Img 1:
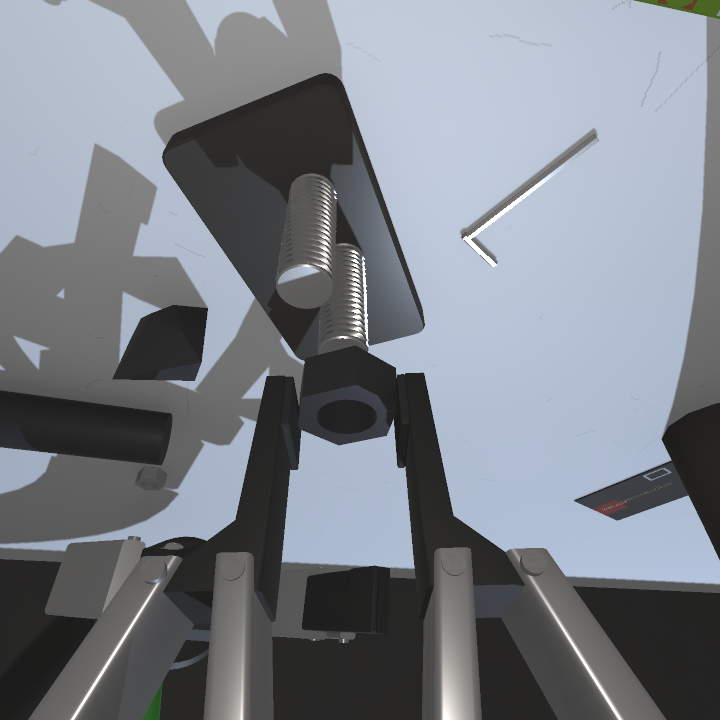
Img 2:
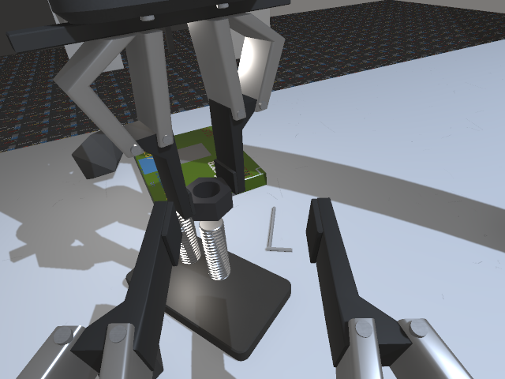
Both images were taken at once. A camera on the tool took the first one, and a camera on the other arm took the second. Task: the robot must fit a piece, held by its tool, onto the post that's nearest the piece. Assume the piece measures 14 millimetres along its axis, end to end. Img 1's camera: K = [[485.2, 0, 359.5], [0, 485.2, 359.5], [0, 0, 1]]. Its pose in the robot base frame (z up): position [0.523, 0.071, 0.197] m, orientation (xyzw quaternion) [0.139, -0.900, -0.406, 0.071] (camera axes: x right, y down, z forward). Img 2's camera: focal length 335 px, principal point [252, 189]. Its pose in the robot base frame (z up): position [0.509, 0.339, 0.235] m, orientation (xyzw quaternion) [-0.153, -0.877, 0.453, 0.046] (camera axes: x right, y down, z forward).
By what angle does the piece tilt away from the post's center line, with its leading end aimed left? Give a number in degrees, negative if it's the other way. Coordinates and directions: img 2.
0

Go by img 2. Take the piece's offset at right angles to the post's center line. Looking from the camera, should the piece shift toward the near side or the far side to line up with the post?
Near side
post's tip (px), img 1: [342, 354]
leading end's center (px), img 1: [346, 378]
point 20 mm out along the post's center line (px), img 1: [342, 407]
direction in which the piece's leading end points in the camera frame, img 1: [-0.02, -0.76, 0.65]
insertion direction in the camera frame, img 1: [-0.02, -0.75, 0.66]
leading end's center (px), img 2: [209, 207]
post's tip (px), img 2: [211, 222]
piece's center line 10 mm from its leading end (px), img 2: [207, 194]
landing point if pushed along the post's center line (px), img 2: [211, 220]
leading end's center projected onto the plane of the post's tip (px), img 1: [346, 351]

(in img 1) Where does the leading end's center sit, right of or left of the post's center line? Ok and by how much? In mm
right, 1.2 mm
